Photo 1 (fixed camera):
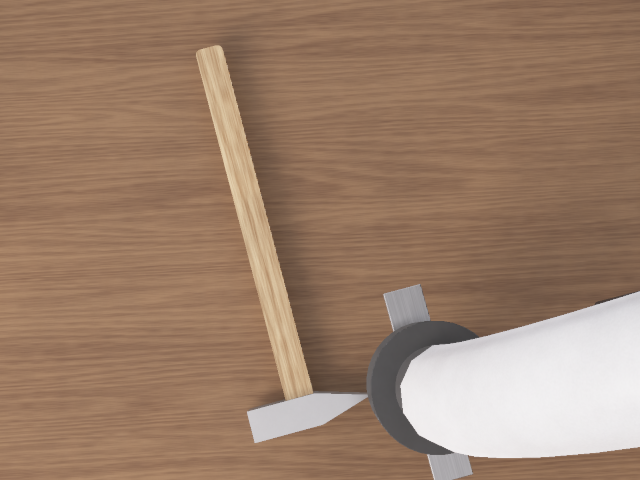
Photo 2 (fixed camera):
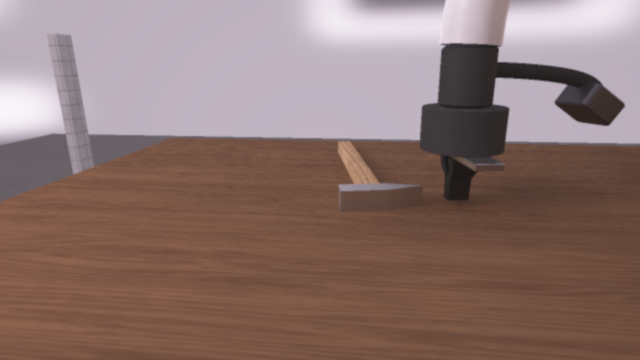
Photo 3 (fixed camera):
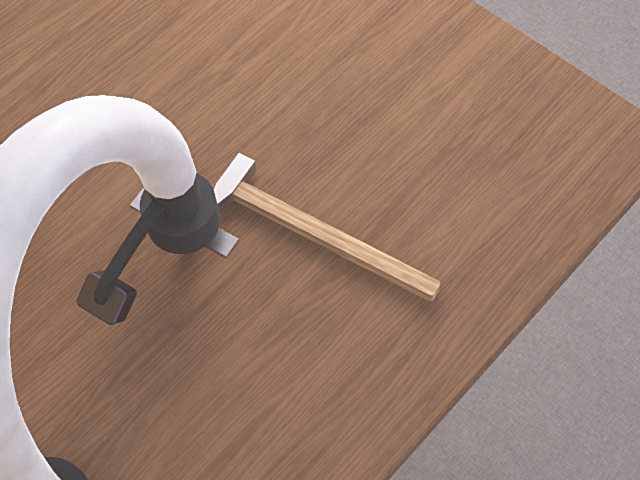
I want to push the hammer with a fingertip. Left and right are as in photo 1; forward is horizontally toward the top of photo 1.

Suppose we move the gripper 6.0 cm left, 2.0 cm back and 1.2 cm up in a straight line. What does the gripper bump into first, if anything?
The hammer
